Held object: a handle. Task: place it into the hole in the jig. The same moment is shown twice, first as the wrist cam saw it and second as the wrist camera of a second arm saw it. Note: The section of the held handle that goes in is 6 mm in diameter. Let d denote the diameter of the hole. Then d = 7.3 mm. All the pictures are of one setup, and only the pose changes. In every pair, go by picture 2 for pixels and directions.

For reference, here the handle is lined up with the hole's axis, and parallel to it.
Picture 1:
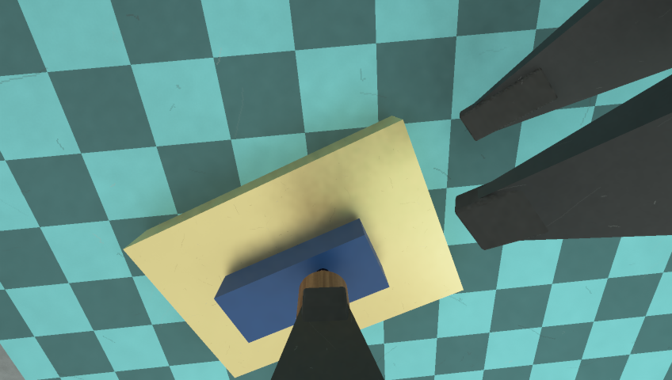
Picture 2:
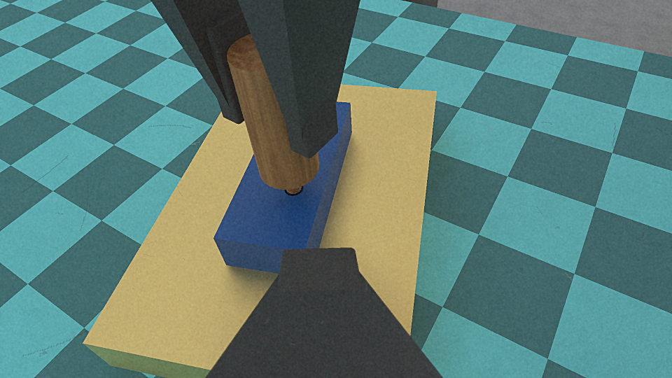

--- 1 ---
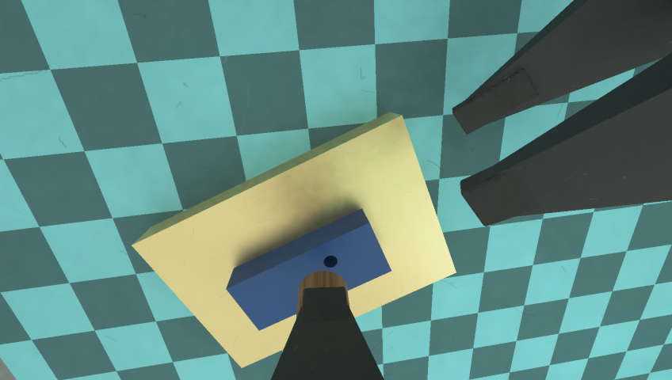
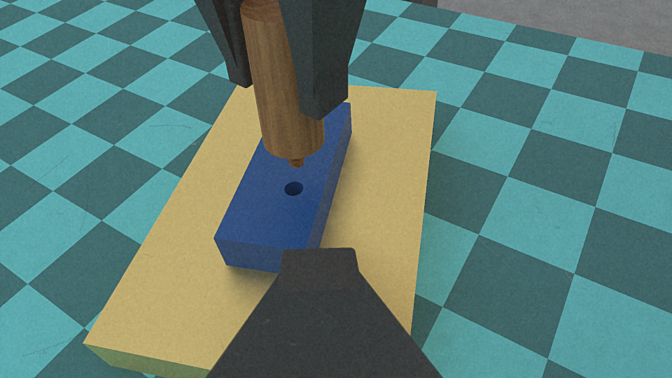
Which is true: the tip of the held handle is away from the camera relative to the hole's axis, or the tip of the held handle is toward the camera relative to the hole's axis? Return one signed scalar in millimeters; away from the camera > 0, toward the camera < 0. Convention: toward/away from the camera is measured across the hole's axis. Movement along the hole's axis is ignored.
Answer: 3.8
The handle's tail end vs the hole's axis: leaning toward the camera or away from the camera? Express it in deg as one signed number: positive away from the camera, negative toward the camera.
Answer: 2.4
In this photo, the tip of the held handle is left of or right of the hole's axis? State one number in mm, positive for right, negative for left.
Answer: 3.0
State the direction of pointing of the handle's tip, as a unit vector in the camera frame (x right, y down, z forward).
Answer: [0.02, 0.70, 0.71]

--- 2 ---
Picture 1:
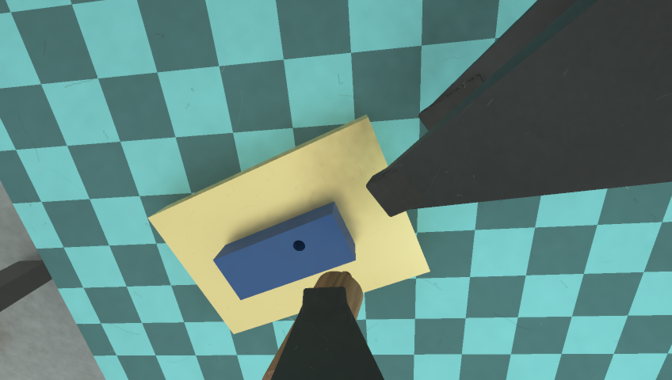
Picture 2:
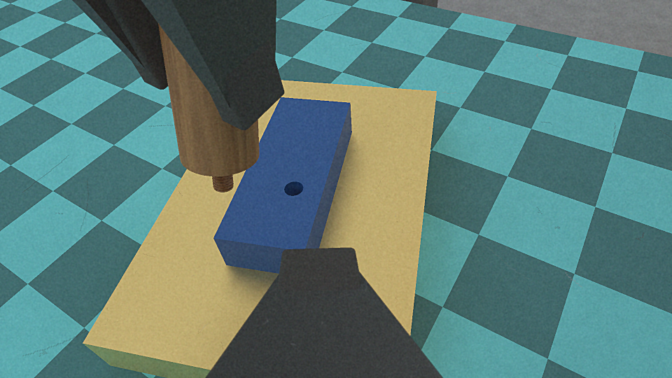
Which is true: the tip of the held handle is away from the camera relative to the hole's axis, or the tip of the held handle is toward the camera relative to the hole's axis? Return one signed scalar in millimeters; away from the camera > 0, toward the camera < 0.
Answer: -17.7
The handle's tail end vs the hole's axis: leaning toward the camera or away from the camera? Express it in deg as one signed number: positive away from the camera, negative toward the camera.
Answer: 8.5
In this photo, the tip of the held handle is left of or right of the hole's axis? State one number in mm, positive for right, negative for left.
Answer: -22.0
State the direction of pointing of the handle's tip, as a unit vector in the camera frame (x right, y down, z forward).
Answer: [-0.07, 0.80, 0.60]

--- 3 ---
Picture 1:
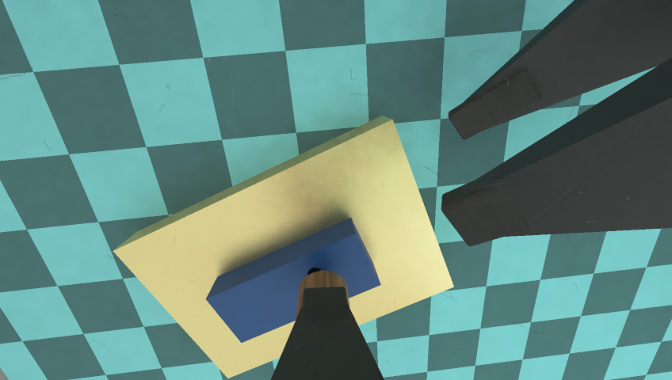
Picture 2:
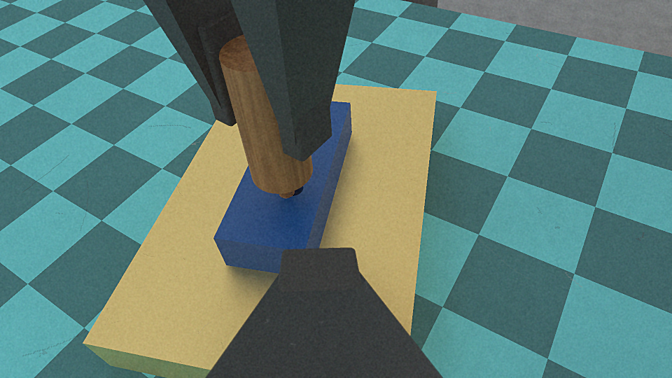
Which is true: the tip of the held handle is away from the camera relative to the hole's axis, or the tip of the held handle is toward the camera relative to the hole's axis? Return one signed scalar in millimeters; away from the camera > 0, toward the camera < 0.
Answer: -2.6
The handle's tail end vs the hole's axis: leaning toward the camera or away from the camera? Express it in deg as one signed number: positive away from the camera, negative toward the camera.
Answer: 0.8
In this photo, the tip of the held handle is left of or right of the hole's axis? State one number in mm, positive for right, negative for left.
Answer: -2.9
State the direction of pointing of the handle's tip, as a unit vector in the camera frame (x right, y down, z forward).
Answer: [0.05, 0.68, 0.74]
